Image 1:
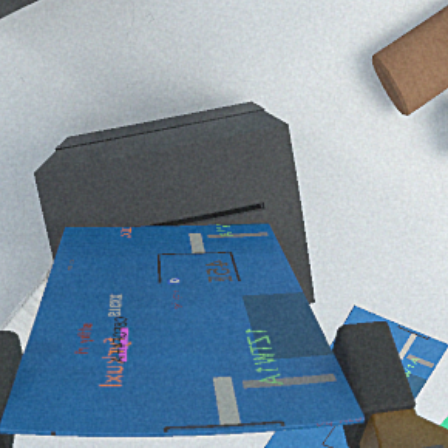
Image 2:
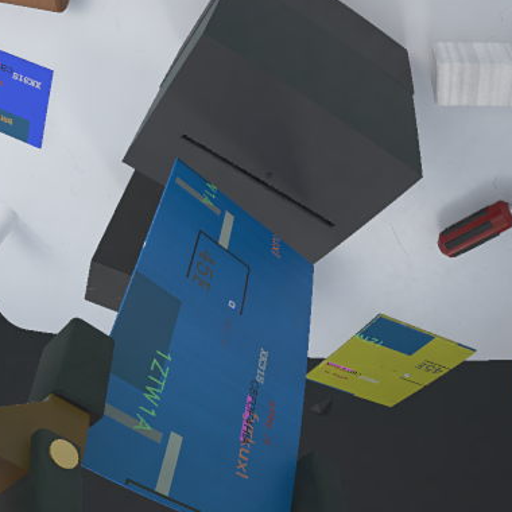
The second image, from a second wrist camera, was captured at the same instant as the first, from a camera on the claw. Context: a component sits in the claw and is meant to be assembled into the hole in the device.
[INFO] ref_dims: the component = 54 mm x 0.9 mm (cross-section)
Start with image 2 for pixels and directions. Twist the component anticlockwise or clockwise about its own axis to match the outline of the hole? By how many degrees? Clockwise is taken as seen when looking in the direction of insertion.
anticlockwise, 10°

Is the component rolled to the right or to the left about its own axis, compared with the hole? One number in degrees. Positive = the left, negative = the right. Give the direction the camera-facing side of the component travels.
-10

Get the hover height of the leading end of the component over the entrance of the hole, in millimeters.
12 mm

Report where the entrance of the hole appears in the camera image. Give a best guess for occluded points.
(261, 183)

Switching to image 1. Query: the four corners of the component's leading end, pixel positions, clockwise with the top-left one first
(70, 226), (263, 222), (263, 225), (70, 230)

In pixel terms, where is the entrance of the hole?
(167, 224)

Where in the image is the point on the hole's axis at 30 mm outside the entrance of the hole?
(169, 257)

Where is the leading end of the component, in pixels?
(167, 227)

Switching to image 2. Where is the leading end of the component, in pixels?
(249, 215)

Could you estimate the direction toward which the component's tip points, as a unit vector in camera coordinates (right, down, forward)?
[0.23, -0.62, 0.75]

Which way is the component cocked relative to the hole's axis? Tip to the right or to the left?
left

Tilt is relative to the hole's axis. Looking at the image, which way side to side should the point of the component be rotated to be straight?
Right

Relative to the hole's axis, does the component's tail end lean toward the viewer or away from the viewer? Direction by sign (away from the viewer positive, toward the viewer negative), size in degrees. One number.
-5

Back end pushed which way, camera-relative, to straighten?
Away from the camera.

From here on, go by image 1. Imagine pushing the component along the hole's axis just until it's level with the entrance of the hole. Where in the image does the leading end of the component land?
(166, 216)

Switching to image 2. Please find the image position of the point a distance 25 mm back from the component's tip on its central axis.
(237, 280)

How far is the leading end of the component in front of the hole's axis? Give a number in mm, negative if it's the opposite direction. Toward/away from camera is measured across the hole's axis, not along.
-2

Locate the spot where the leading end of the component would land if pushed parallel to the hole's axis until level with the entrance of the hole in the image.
(256, 187)
